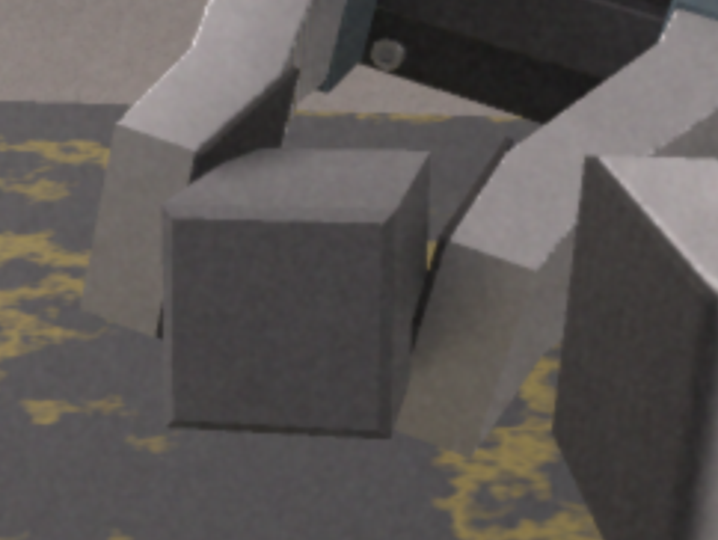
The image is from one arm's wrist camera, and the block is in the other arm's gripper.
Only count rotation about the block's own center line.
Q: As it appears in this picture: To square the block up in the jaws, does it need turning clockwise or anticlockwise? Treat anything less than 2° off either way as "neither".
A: Clockwise

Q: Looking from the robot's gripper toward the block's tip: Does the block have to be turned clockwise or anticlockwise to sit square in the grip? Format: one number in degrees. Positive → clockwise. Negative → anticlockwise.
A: -17.1

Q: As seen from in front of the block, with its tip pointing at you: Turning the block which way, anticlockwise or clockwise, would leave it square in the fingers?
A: Clockwise

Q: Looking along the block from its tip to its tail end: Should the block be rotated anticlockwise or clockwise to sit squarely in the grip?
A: Clockwise
